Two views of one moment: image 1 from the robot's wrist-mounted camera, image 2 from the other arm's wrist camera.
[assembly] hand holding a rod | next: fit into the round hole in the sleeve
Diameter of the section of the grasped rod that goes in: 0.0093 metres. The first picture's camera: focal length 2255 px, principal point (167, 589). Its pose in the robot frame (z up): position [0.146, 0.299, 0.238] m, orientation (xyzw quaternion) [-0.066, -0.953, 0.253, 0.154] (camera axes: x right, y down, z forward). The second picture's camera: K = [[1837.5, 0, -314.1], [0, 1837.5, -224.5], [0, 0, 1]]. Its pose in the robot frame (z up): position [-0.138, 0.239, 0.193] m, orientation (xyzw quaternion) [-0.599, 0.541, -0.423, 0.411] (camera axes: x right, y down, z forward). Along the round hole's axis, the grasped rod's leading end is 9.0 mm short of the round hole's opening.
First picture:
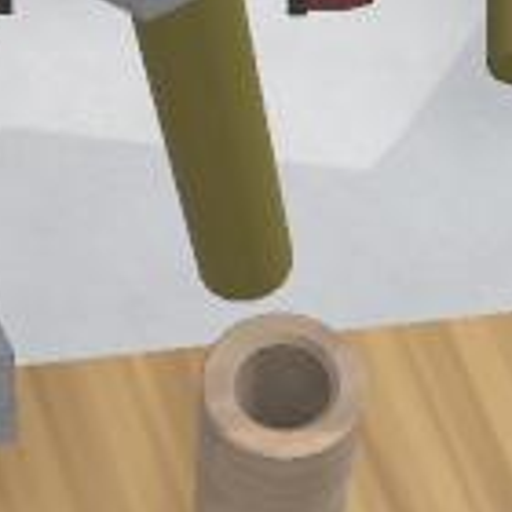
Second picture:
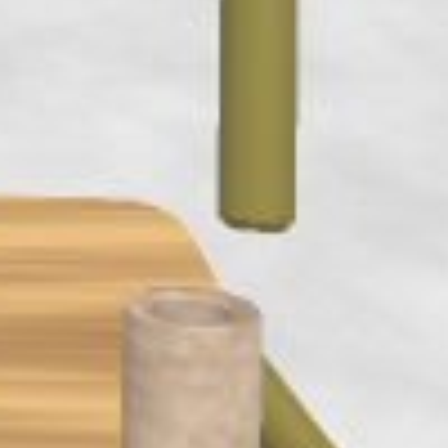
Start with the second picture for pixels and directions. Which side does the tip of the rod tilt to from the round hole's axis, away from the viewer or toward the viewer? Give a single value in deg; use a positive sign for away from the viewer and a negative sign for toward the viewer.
-9

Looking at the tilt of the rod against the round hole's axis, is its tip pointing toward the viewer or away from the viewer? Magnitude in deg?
9° toward

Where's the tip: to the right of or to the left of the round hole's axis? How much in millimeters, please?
7.3 mm right

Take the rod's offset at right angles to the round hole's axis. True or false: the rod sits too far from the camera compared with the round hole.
True

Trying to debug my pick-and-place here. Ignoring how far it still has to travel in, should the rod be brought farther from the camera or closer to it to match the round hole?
Closer
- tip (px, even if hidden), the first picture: (247, 268)
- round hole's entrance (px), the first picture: (282, 382)
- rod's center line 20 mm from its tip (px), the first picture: (219, 147)
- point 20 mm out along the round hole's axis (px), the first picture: (294, 273)
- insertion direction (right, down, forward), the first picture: [-0.01, 0.41, 0.91]
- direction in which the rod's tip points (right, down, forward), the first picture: [0.15, 0.41, 0.90]
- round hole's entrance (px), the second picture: (192, 305)
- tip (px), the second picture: (255, 229)
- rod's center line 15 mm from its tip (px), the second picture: (257, 106)
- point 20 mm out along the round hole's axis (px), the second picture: (195, 144)
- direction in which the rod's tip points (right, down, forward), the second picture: [-0.05, 0.99, -0.13]
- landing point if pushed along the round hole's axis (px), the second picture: (254, 301)
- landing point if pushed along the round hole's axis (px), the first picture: (243, 317)

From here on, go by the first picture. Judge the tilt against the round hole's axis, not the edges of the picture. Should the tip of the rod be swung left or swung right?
It should be swung left.
